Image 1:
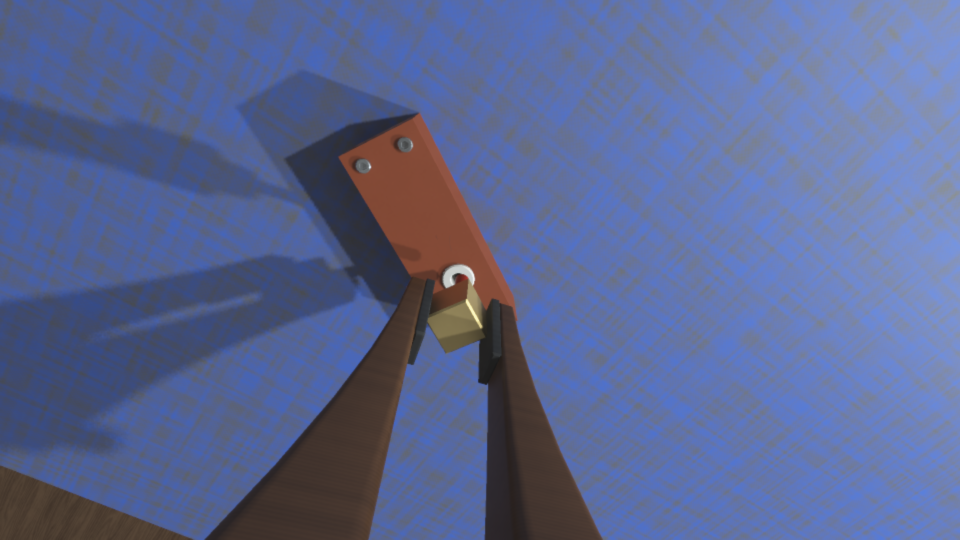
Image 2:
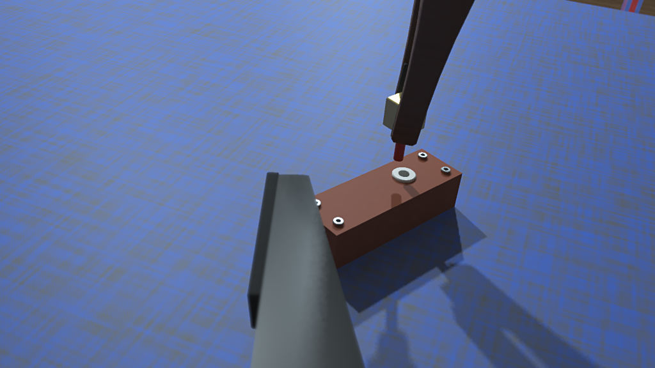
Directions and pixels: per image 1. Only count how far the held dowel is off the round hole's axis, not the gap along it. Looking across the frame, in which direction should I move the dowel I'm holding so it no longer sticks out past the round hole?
To the left.
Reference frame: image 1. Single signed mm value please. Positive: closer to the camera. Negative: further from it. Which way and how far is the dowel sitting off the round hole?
3
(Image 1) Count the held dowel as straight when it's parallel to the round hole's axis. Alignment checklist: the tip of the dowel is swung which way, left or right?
right
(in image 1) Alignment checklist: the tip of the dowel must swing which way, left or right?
left
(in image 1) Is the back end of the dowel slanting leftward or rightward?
It slants leftward.
